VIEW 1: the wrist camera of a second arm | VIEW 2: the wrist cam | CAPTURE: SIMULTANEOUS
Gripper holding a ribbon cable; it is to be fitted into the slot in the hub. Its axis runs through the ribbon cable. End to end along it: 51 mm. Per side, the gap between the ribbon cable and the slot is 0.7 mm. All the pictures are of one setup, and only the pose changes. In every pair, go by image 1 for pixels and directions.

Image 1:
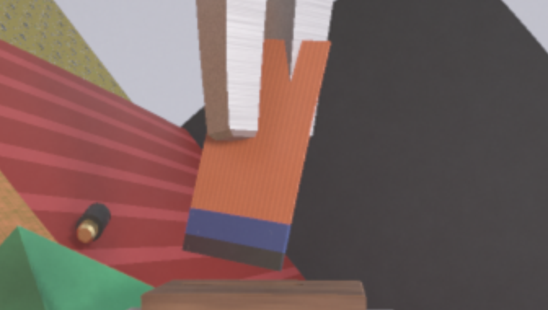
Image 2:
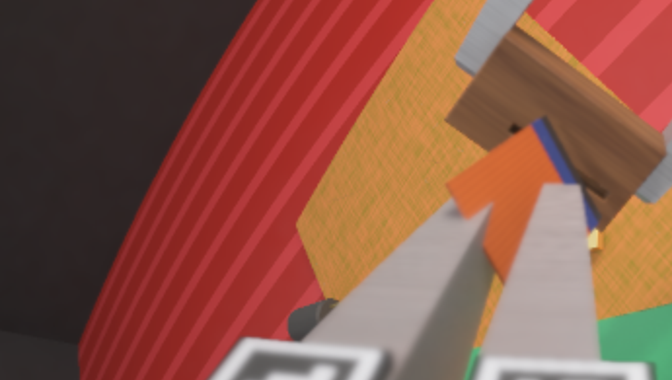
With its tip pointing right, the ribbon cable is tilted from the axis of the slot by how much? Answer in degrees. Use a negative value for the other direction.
-11
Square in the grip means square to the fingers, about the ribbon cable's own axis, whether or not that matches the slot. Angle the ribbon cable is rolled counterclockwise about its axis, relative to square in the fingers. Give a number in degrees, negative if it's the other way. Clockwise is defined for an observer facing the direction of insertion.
30
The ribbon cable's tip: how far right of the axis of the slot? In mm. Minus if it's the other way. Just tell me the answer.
-3
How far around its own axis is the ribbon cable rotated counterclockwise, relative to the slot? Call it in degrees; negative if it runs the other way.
-23
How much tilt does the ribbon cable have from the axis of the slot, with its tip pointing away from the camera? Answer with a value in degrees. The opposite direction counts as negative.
-3
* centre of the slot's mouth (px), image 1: [240, 283]
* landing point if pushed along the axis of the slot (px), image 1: [229, 285]

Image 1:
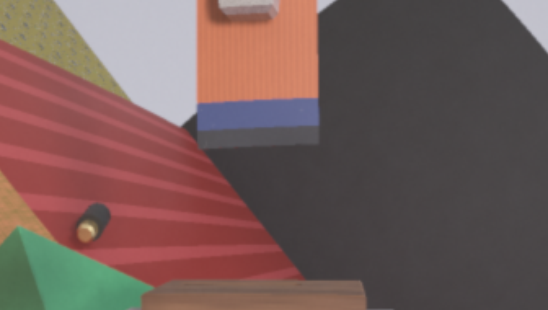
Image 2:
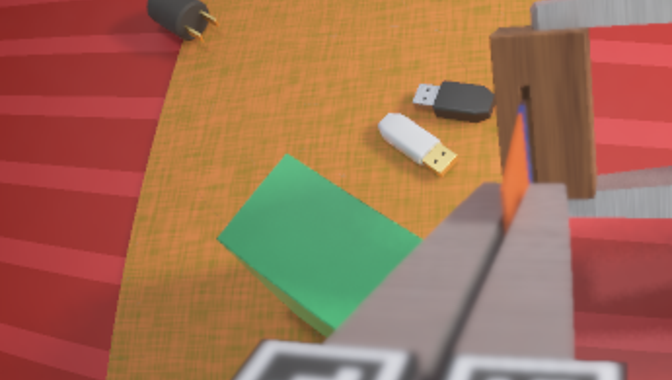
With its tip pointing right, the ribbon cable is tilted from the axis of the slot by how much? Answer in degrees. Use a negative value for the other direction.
2
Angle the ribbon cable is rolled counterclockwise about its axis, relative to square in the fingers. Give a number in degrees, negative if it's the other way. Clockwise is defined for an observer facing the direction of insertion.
5
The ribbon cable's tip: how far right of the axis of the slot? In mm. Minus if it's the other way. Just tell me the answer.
4
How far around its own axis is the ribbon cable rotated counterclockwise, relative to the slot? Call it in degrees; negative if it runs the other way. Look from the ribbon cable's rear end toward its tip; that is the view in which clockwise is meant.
1
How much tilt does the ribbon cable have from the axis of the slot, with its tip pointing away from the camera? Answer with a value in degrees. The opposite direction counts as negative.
4
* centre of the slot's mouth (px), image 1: [240, 283]
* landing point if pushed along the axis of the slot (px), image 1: [257, 286]

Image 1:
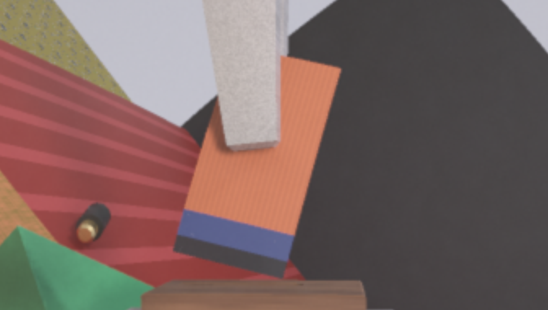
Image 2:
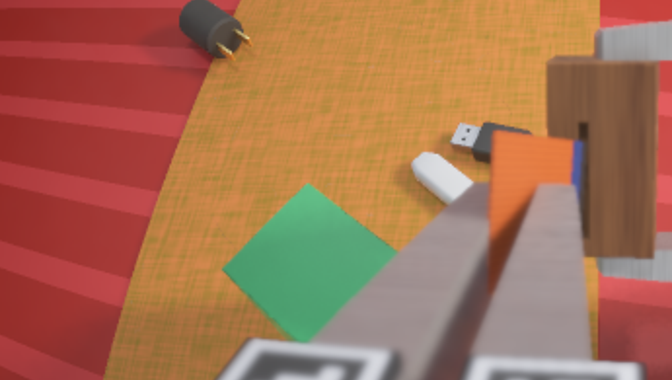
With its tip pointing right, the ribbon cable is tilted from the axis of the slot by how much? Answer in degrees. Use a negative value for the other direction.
-15
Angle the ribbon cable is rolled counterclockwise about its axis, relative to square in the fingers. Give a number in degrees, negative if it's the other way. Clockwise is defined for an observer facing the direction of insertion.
-2
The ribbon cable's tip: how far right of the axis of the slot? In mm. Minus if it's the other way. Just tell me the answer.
-3
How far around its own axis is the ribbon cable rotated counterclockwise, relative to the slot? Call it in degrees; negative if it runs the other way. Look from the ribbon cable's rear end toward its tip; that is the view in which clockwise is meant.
-2
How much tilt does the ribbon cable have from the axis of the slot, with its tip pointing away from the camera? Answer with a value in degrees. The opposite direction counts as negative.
-7
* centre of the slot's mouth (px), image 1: [240, 283]
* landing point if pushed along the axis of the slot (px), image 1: [227, 283]

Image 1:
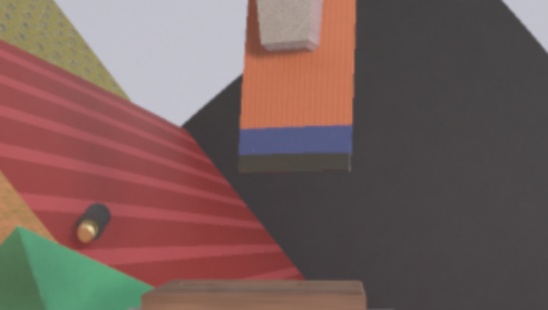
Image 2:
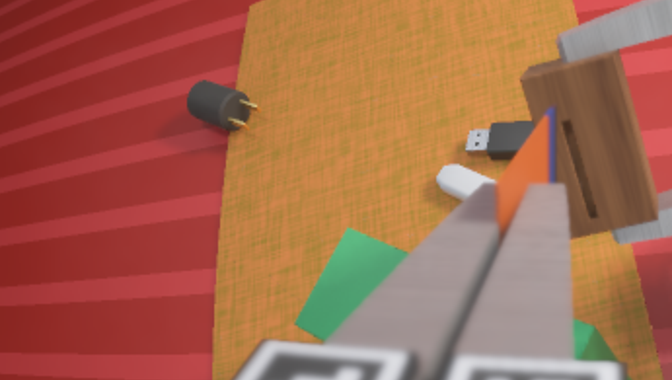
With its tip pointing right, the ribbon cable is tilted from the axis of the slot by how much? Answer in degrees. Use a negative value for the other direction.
-1
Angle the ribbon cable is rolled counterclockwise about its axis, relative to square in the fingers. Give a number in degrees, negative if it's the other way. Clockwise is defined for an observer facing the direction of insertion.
0
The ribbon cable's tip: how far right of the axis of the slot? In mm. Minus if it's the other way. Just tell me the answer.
11
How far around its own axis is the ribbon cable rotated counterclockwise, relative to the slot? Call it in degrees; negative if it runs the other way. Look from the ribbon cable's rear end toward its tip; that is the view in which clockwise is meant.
-16
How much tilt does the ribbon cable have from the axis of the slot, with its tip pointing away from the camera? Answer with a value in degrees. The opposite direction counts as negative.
-3
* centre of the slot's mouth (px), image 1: [240, 283]
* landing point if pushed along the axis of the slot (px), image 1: [291, 284]

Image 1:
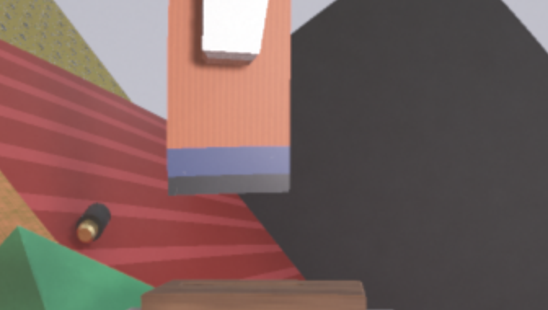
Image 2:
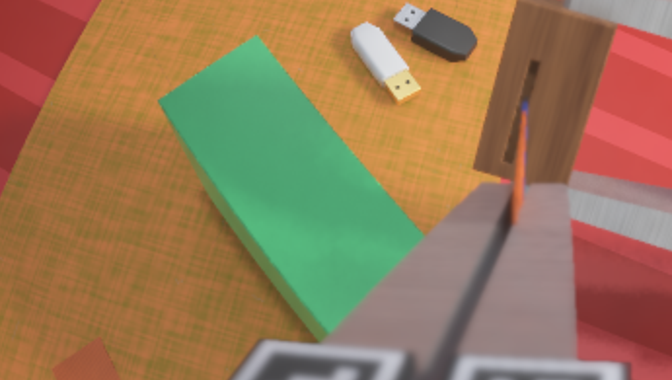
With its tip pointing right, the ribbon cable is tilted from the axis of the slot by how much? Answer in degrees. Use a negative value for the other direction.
1
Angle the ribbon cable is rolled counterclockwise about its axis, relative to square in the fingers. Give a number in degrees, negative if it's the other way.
-3
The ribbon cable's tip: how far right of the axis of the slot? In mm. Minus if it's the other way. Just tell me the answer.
-3
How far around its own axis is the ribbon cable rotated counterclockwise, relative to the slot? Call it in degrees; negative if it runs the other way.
13
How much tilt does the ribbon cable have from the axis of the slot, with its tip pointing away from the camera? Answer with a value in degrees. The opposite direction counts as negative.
6
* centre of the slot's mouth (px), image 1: [240, 283]
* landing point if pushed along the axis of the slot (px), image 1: [228, 286]

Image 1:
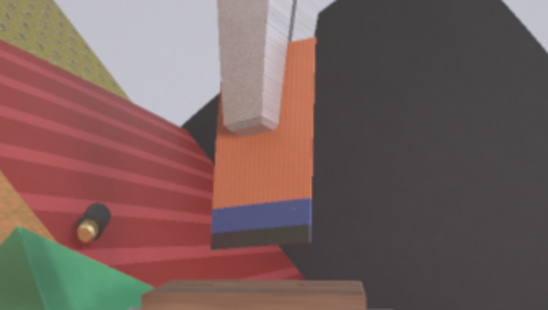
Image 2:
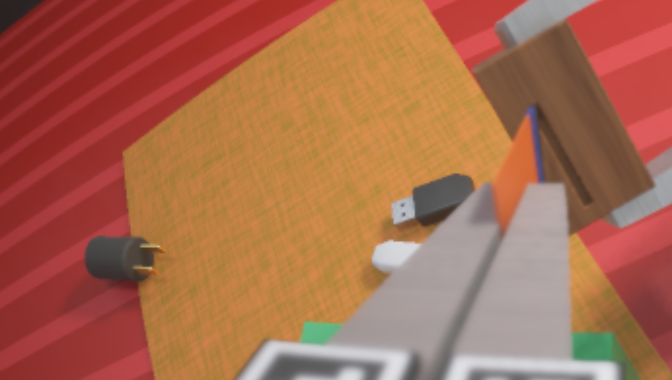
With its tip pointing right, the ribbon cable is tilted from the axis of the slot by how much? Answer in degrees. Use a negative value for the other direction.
-2
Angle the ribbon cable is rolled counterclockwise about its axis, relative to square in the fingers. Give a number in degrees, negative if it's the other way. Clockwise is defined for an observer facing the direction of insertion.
7
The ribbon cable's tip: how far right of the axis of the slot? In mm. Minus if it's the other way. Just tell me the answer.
4
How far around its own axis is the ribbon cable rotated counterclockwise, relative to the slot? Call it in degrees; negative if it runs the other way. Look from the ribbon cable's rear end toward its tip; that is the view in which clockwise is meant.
-22
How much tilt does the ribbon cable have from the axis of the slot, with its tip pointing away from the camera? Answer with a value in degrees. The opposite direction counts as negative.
-14
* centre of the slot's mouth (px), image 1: [240, 283]
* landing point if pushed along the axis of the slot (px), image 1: [258, 281]
